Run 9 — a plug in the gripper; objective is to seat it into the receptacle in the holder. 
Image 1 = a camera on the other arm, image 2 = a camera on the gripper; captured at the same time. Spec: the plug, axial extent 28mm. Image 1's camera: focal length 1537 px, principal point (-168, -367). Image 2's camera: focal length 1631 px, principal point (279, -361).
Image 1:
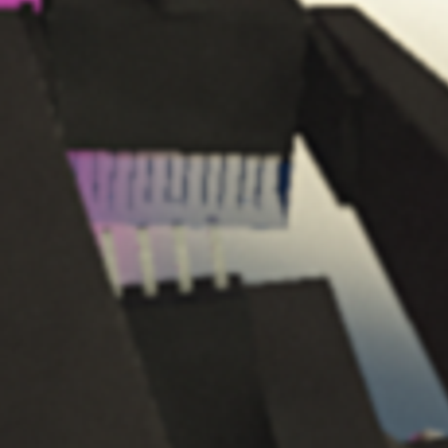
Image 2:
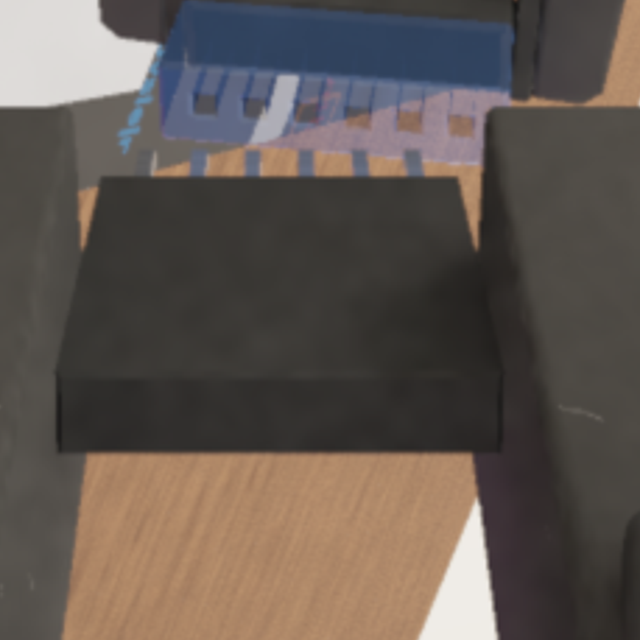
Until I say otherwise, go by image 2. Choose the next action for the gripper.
Swing the plug's tail end 6.6 degrees to the left and 13.7 degrees away from the viewer, pivoting on its tip. Shift the plug 2.7 mm to the right and 1.4 mm toward the viewer. Then slide it straight in.
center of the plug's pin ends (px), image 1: (123, 228)
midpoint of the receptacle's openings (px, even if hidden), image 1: (156, 206)
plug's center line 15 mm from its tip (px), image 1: (144, 367)
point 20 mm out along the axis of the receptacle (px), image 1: (145, 365)
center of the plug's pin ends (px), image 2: (279, 157)
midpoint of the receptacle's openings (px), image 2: (330, 117)
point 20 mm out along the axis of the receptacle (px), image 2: (283, 333)
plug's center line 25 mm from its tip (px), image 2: (279, 379)
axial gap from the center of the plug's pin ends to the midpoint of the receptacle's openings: 3.5 mm
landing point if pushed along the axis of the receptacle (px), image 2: (287, 124)
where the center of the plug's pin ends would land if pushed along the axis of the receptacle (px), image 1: (125, 199)
